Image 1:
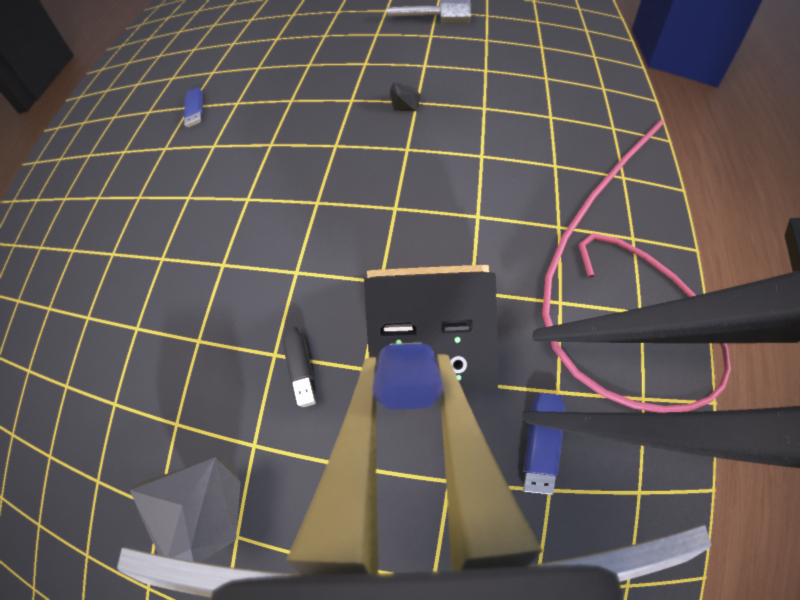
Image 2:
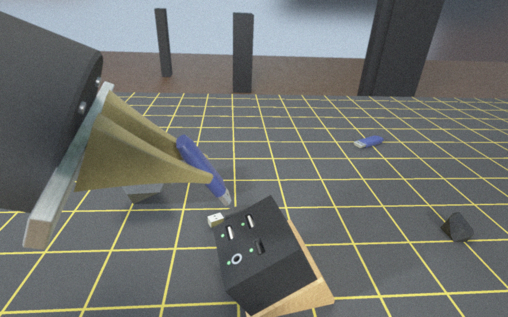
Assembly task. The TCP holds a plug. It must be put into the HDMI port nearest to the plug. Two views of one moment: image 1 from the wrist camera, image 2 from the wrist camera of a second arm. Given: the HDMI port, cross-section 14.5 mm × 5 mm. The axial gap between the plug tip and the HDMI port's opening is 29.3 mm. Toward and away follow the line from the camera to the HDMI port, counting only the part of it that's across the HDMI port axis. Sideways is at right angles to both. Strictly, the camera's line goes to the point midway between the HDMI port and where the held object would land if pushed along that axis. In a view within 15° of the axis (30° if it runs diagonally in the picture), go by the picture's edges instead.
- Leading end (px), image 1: (406, 349)
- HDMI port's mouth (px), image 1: (398, 329)
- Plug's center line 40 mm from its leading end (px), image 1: (407, 387)
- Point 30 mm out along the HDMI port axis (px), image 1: (393, 343)
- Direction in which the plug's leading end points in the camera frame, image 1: [0.01, -0.11, 0.99]
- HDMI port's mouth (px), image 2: (249, 220)
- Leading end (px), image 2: (226, 197)
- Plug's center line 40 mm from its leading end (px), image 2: (189, 151)
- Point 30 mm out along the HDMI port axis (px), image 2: (228, 191)
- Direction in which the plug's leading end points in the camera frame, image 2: [0.44, 0.69, 0.57]
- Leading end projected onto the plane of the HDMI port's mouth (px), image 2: (248, 226)
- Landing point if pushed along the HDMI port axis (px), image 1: (408, 334)
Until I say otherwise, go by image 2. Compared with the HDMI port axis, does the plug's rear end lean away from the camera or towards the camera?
Towards
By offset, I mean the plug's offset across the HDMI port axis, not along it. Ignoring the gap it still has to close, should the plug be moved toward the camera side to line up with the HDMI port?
No
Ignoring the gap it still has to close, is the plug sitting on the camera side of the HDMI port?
Yes
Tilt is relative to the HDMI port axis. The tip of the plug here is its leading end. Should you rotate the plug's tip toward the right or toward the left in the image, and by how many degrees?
Toward the left, 2.0°
